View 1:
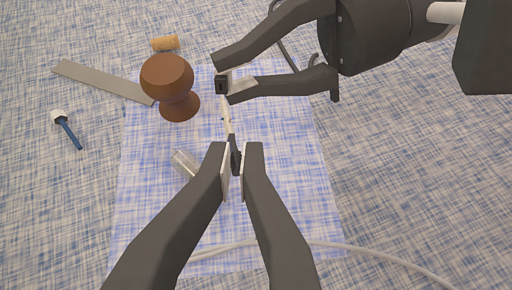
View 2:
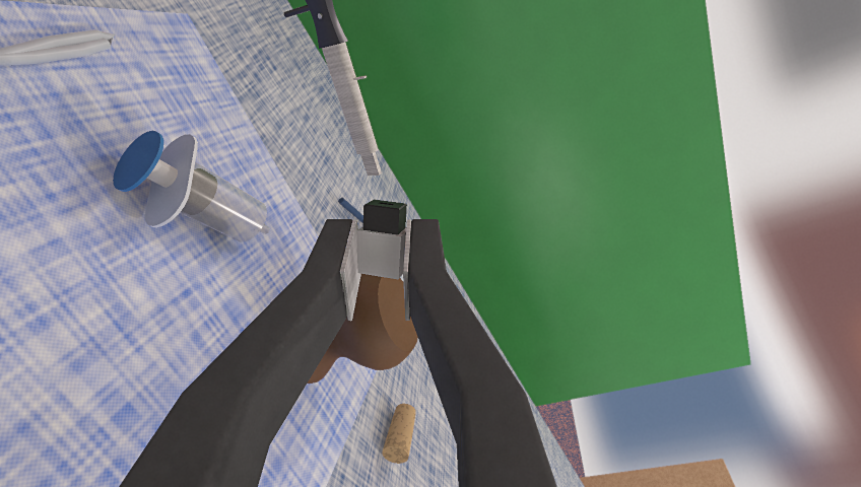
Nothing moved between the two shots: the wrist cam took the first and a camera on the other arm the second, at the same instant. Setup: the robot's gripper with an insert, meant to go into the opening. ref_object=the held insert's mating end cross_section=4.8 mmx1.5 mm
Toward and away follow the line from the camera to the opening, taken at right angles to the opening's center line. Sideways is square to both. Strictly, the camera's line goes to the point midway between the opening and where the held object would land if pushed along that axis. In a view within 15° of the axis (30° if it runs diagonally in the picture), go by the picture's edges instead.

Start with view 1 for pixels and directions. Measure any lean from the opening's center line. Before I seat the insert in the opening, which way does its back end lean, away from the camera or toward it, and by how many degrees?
Away from the camera, by 8 degrees.
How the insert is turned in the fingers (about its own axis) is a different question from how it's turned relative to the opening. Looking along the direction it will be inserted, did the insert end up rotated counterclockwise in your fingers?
No
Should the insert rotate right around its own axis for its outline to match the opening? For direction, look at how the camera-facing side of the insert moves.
no
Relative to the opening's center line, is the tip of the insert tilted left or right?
left
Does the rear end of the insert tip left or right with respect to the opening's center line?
right
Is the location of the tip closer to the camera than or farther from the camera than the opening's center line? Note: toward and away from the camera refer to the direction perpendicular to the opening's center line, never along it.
farther
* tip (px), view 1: (221, 97)
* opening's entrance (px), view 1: (220, 87)
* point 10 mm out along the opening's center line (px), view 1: (218, 92)
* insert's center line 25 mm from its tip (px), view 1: (227, 121)
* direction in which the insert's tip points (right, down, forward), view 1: [-0.23, -0.75, 0.62]
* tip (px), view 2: (374, 174)
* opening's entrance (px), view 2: (385, 203)
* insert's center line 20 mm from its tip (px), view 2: (355, 114)
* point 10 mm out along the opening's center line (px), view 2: (387, 174)
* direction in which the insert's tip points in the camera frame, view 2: [0.23, 0.85, 0.48]
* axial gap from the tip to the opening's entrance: 9.6 mm
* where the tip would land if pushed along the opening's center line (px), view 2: (373, 203)
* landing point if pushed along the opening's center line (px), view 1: (223, 91)
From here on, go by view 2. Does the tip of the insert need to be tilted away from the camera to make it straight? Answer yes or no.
no
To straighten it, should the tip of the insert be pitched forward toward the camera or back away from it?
The tip should be pitched forward toward the camera.
